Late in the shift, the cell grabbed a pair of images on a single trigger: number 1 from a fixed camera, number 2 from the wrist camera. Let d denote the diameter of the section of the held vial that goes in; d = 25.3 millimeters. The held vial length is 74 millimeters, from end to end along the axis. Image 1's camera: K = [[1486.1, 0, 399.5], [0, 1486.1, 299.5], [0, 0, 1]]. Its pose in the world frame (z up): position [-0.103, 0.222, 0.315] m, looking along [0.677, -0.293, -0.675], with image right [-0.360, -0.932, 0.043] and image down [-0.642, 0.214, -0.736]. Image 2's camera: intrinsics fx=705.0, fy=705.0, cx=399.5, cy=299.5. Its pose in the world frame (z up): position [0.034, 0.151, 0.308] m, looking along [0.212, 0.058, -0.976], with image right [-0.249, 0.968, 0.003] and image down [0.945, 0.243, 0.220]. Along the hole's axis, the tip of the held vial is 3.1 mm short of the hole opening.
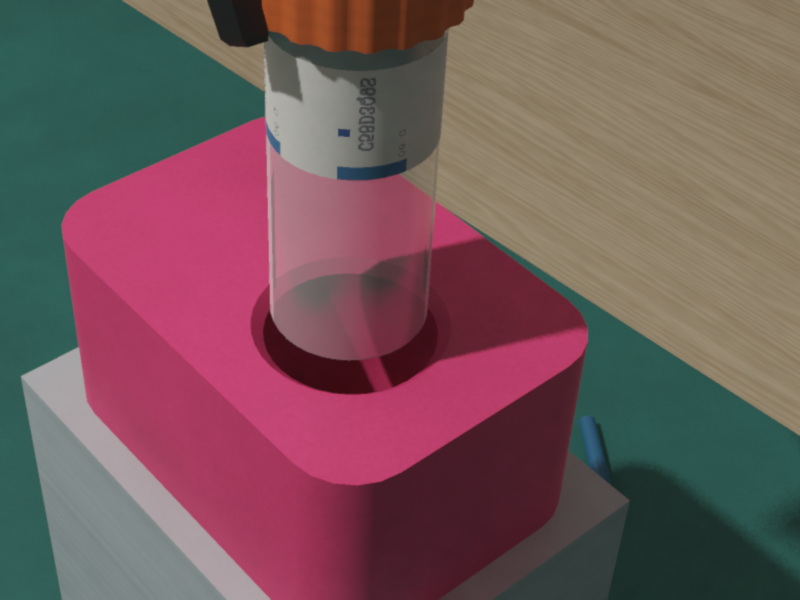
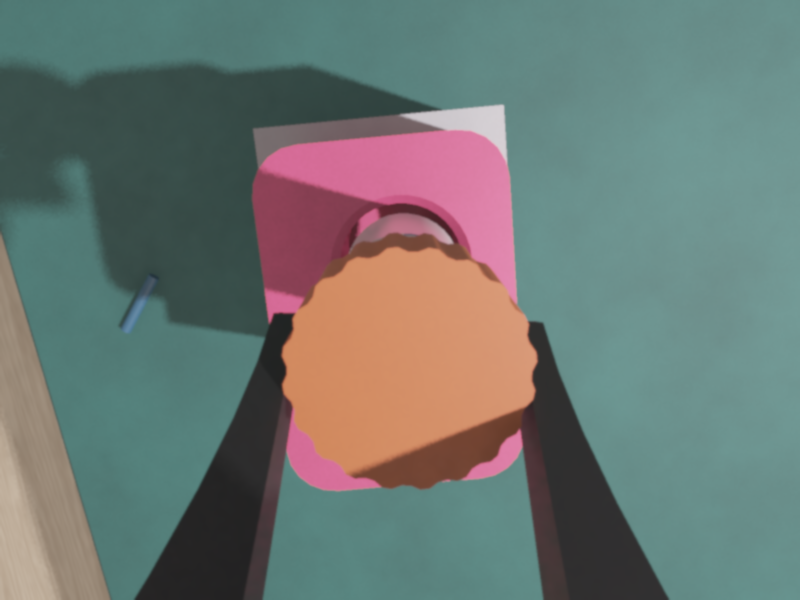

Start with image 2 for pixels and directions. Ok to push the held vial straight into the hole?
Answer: Yes. It's lined up and straight, so slide it straight in.
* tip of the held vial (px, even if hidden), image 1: (348, 309)
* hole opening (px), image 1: (350, 322)
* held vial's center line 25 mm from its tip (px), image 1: (352, 187)
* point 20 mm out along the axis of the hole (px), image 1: (353, 228)
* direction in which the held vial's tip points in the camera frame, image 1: [-0.04, 0.73, 0.68]
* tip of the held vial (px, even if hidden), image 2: (403, 269)
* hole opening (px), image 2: (401, 266)
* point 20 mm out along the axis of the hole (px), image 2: (402, 283)
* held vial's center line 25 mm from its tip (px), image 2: (404, 292)
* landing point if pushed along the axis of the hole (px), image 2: (403, 266)
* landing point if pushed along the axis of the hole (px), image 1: (348, 323)
